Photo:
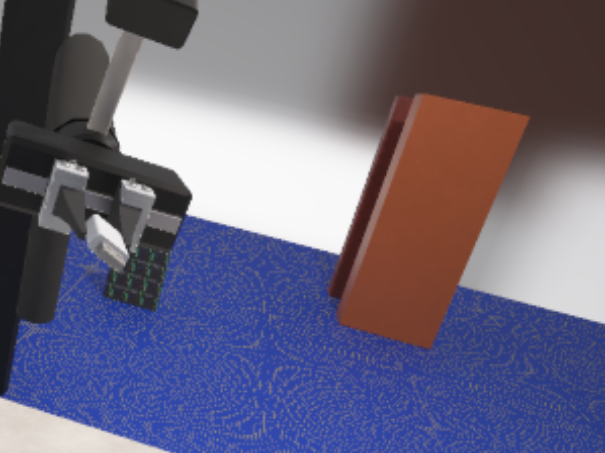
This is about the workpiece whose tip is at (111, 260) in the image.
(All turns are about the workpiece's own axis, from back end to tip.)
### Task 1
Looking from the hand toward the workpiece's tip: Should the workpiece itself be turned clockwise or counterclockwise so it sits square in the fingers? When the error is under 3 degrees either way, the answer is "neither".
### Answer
clockwise
